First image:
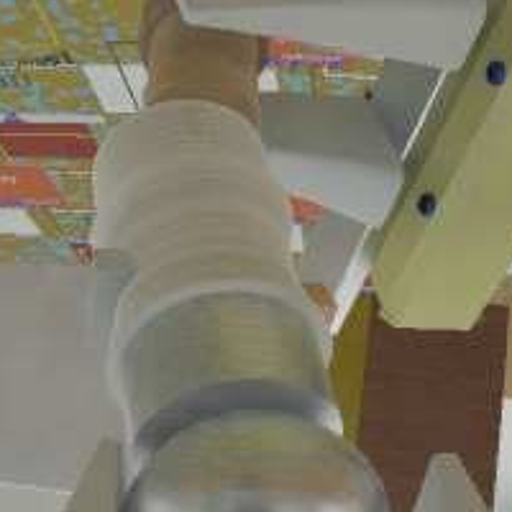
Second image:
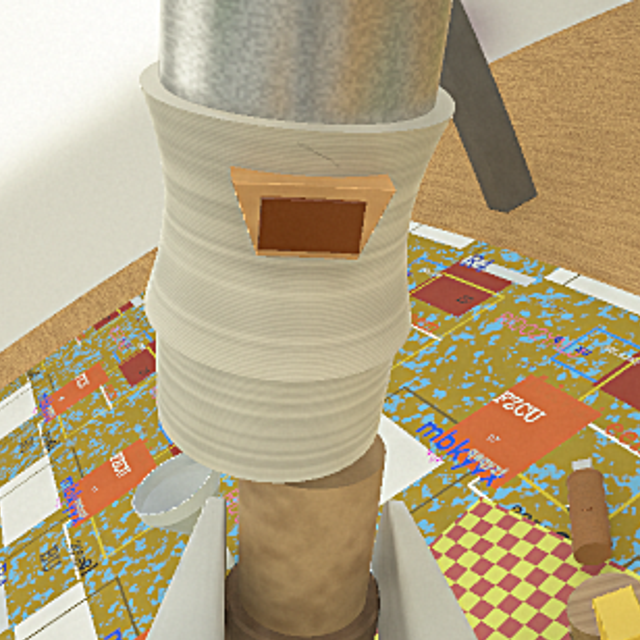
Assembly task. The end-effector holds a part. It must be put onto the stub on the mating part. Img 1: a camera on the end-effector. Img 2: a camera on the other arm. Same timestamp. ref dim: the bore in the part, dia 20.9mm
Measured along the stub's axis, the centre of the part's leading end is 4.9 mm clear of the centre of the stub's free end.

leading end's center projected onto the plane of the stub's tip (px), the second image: (268, 436)
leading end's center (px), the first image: (179, 170)
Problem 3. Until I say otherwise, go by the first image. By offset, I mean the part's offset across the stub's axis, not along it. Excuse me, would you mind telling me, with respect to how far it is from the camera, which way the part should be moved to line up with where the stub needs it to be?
Nearer the camera
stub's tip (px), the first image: (200, 129)
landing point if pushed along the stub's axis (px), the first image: (180, 153)
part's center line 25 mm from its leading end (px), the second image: (284, 240)
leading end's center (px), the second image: (268, 406)
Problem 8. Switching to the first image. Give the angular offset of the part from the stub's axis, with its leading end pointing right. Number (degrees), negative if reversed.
-9
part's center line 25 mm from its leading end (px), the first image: (200, 268)
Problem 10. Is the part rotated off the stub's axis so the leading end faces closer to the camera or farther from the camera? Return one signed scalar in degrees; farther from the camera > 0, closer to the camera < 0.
1
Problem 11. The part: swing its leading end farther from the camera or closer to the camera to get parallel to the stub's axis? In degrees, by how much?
1 degree closer
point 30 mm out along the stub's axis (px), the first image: (196, 247)
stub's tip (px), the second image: (312, 445)
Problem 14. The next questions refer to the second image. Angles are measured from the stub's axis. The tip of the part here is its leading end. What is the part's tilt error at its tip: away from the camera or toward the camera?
The tip is off by 9° away from the camera.
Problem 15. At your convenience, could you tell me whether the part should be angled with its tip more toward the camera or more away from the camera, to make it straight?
Toward
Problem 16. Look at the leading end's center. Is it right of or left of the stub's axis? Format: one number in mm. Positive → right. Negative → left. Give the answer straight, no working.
-6
